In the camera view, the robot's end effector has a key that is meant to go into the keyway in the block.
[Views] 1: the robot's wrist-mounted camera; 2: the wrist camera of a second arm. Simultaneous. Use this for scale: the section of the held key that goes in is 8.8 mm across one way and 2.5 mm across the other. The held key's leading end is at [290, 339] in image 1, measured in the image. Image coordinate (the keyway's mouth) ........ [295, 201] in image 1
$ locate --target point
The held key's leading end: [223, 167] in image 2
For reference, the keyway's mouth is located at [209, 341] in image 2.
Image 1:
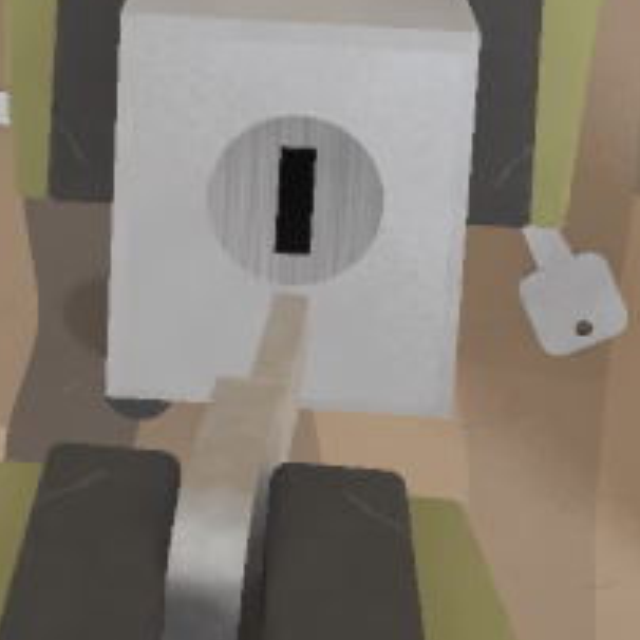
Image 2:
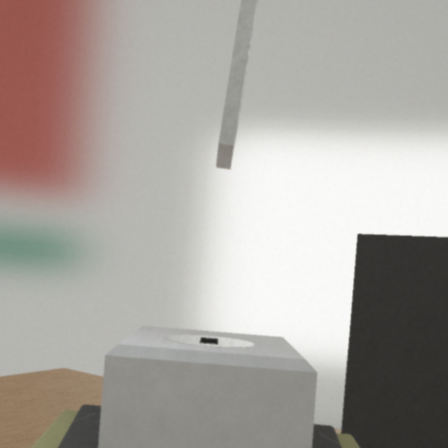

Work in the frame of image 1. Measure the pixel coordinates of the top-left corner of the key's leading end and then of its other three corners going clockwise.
[274, 319], [309, 323], [306, 359], [271, 355]

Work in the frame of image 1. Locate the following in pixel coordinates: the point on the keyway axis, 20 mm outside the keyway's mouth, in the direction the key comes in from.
[295, 278]

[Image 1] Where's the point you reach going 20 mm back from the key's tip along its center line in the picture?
[262, 452]

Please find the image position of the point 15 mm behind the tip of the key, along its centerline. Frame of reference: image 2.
[237, 78]

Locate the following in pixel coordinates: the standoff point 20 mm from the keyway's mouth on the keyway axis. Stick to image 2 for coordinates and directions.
[218, 219]

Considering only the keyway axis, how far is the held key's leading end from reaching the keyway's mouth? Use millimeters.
28.9 mm

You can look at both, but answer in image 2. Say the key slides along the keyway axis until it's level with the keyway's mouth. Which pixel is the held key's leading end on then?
[210, 340]

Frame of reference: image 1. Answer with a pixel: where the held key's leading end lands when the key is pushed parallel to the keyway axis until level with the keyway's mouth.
[291, 218]

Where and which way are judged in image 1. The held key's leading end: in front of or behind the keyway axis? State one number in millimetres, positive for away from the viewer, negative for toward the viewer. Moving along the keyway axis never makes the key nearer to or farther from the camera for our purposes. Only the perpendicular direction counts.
1.5

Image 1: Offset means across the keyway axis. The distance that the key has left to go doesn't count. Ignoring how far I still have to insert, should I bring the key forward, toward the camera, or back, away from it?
I should bring it forward.

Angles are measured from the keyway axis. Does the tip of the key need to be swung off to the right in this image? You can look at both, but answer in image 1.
No.

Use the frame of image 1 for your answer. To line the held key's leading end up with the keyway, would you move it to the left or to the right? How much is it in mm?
0.3 mm right

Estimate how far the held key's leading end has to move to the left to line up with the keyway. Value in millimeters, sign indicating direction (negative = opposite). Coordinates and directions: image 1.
-0.3

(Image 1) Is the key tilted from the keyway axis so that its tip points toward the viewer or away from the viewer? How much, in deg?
0.3° away

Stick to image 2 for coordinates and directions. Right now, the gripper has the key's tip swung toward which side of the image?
Left

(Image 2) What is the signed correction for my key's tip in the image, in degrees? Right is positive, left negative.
4.8°
